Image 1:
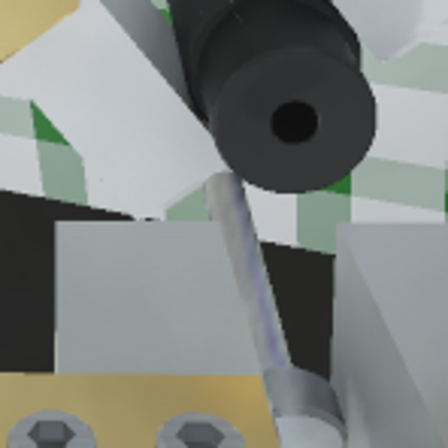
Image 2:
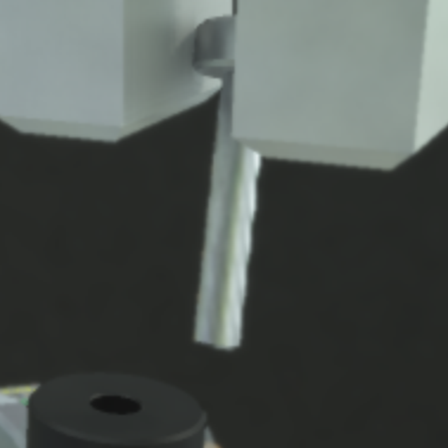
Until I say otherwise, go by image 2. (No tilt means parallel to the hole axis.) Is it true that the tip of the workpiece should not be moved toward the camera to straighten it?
Yes
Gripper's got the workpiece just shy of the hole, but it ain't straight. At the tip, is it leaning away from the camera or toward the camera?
Toward
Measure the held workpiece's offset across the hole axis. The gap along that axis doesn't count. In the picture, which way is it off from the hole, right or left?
right
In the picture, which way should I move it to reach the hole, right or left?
left
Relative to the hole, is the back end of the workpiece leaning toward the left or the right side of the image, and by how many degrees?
Toward the right side, 2.2 degrees
